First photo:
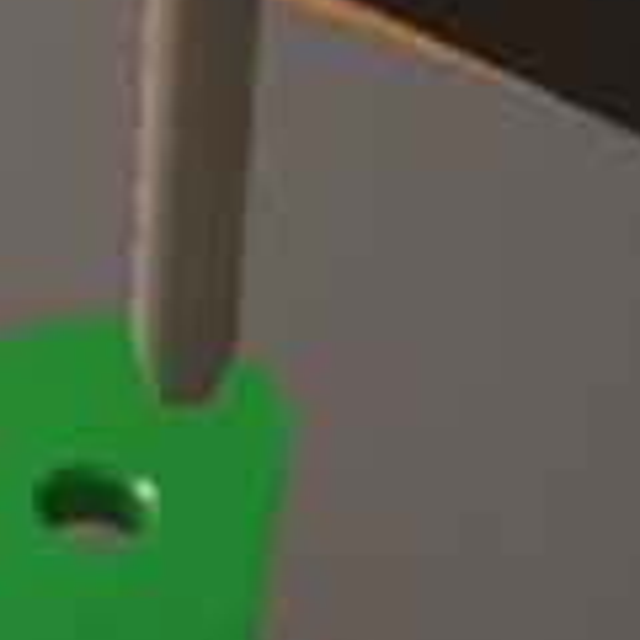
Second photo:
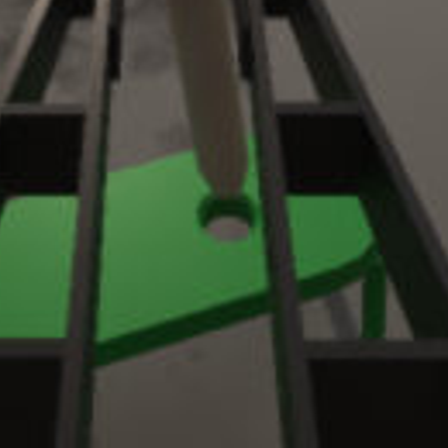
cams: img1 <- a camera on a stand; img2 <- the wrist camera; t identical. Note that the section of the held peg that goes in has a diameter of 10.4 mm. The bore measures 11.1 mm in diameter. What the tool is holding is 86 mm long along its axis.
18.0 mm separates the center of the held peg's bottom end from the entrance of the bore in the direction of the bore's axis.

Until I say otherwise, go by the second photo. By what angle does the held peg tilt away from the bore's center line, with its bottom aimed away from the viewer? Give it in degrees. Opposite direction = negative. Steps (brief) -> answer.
Bottom at x=226, y=183
30 mm back along its center line: x=206, y=62
If it were straight, that would be at x=223, y=62
The difference has a component of 0.4 px away from the viewer
At about 4.02 px/mm, that's 0.4 / 4.02 = 0.1 mm
Its rear end leans asin(0.1 / 30) = 0° that way
So: 0

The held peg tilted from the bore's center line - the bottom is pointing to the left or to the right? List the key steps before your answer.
Bottom at x=226, y=183
30 mm back along its center line: x=206, y=62
If it were straight, that would be at x=223, y=62
The difference has a component of 16.9 px to the left
At about 5.43 px/mm, that's 16.9 / 5.43 = 3.1 mm
Its rear end leans asin(3.1 / 30) = 6° that way, so its bottom points to the right
So: Right

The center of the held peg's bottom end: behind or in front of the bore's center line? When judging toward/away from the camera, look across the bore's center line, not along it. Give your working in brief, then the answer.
The second photo: bottom at x=226, y=183, bore at x=227, y=215
The first photo: bottom at x=183, y=386, bore at x=96, y=503
Let g be the gap along the axis, d the offset away from the second photo's camera, and s the offset to the right in the second photo
s ≈ 0.0 mm
In the second photo it looks 5.4 mm out along the axis: 0.64 g + 0.76 d = 5.4
In the first photo it looks 7.4 mm across the axis (right is positive): -0.92 d + 0.4 s = 7.4
Solving: g = 18.0 mm, d = -8.0 mm
So: In front
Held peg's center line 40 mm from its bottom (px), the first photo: x=201, y=63
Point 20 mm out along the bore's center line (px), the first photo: x=112, y=343
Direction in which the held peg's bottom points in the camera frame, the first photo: [0.02, 0.65, 0.76]
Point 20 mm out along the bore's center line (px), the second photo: x=225, y=142
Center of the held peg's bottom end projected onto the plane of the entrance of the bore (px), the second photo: x=228, y=250
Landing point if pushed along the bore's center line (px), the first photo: x=166, y=529

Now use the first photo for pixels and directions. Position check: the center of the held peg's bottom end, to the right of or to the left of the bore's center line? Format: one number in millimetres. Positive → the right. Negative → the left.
7.4

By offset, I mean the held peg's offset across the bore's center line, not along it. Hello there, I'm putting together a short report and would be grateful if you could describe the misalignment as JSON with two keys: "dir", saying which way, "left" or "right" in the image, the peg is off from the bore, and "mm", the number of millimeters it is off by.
{"dir": "right", "mm": 7.4}
